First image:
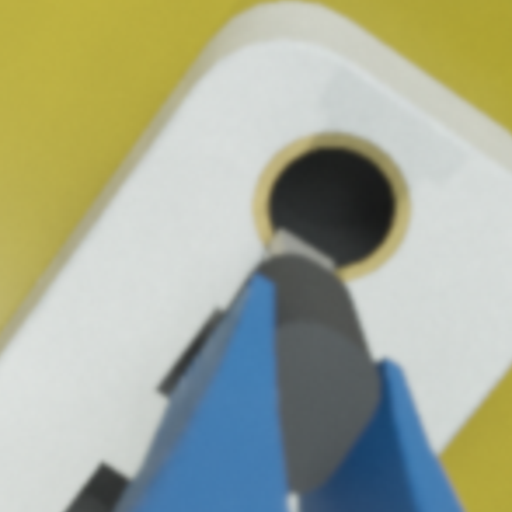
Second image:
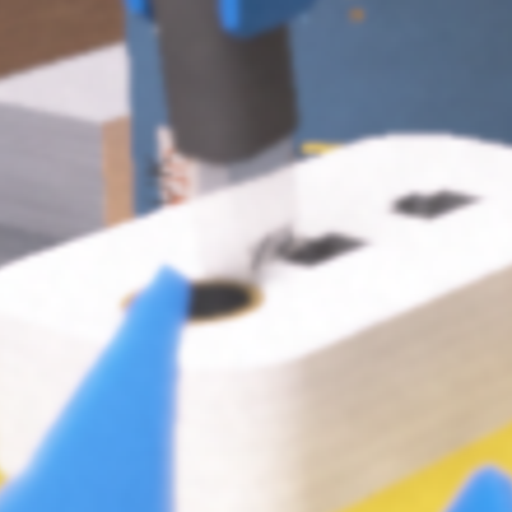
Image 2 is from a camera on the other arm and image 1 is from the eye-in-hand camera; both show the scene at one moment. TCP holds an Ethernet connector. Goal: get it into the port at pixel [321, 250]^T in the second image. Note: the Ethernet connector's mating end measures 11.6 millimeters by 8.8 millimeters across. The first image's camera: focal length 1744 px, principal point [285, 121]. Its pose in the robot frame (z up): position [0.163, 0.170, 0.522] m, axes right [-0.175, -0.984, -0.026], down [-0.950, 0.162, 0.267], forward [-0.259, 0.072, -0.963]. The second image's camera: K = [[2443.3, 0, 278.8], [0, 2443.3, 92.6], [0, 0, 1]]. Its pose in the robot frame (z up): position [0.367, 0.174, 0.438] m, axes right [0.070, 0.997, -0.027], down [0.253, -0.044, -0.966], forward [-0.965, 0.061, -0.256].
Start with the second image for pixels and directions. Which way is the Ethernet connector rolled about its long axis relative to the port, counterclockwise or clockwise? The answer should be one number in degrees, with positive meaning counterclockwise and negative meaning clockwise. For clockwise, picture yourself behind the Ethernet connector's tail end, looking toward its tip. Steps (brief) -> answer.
Across its tip, its midline runs from [223, 251] to [281, 265]
Matched to the port, that would run from [224, 251] to [280, 266]
So it's rolled about 2° counterclockwise
Answer: 2
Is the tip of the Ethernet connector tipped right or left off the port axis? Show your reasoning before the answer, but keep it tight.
Tip at [252, 258]
30 mm back along its center line: [221, 15]
If it were straight, that would be at [244, 6]
The difference has a component of 22.6 px left
At about 8.9 px/mm, that's 22.6 / 8.9 = 2.5 mm
Its tail end leans asin(2.5 / 30) = 5° that way, so its tip points right
Answer: Right
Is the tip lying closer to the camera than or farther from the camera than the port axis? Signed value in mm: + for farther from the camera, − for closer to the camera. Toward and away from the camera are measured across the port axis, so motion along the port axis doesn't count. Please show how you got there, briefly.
The second image: tip at [252, 258], port at [321, 250]
The first image: tip at [275, 288], port at [211, 366]
Let g be the gap along the axis, d the offset away from the second image's camera, and s the offset to the right in the second image
s ≈ -8.2 mm
In the second image it looks -0.8 mm out along the axis: 0.95 g + 0.32 d = -0.8
In the first image it looks -9.2 mm out along the axis: 0.4 g + 0.88 d + 0.25 s = -9.2
Solving: g = 2.2 mm, d = -9.1 mm
Answer: -9.1
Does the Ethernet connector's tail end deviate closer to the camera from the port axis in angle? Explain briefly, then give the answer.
If it were straight, the Ethernet connector would be seen about 71° from end-on
It's seen about 66° from end-on
Its tail end leans 71 - 66 = 5° closer to the camera, so its tip points farther from the camera
Answer: Yes
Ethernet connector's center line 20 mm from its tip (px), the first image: [284, 341]
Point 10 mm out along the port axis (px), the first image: [205, 404]
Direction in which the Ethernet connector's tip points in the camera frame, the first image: [-0.05, -0.16, 0.99]
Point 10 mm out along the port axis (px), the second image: [319, 170]
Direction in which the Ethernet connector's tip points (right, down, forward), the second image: [0.11, 0.93, 0.35]
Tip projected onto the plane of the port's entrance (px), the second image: [252, 277]
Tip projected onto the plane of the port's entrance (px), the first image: [276, 281]
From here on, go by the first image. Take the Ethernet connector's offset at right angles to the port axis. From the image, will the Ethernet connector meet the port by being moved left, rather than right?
Yes
